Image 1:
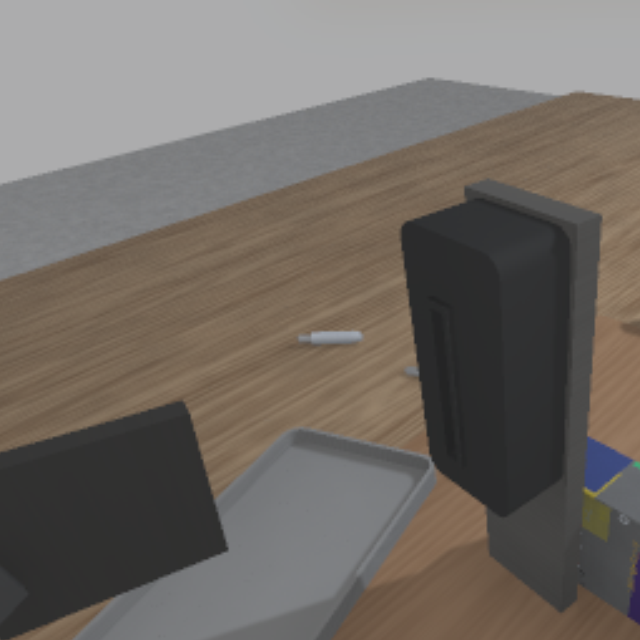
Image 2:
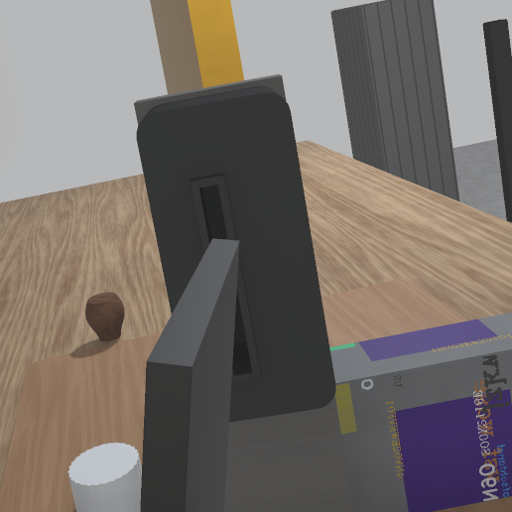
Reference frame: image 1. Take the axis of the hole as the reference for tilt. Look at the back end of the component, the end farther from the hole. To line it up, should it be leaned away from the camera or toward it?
Toward it
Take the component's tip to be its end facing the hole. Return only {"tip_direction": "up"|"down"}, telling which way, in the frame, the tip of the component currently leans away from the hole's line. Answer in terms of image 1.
{"tip_direction": "down"}
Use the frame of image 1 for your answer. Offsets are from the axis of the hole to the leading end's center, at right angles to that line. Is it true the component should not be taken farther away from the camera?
No
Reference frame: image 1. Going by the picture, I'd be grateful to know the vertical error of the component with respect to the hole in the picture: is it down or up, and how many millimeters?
Up, 7.2 mm
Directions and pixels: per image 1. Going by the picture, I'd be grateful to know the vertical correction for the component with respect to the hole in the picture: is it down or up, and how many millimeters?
Down, 7.2 mm
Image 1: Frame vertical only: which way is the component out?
Toward the top
